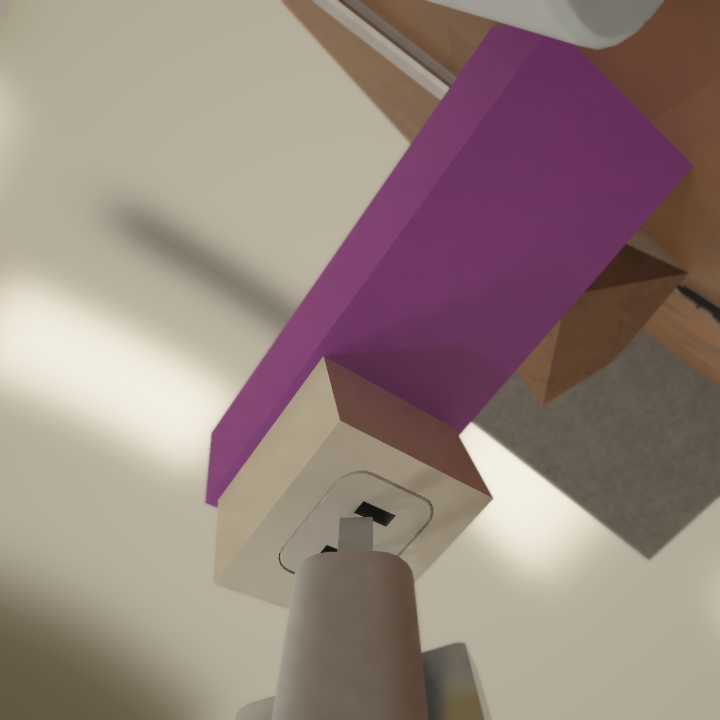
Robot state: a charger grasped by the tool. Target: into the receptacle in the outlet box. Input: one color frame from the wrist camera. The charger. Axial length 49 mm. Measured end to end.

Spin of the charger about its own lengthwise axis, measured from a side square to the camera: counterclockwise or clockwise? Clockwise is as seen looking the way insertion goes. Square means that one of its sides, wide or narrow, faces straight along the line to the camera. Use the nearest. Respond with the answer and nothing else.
Counterclockwise

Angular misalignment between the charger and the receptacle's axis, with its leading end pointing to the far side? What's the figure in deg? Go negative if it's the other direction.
8

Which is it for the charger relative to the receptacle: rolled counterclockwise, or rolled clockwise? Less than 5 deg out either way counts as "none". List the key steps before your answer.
Across its leading end, its midline runs from (341, 546) to (373, 545)
Matched to the receptacle, that would run from (344, 538) to (370, 553)
So it's rolled about 37° counterclockwise
Answer: Counterclockwise
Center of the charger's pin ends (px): (357, 545)
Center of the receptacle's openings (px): (356, 535)
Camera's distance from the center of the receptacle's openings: 12.3 cm
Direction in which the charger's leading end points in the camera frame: [0.02, -0.38, 0.93]
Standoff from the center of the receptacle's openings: 2.4 mm
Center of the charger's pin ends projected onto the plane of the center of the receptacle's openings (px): (355, 537)
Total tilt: 12 deg
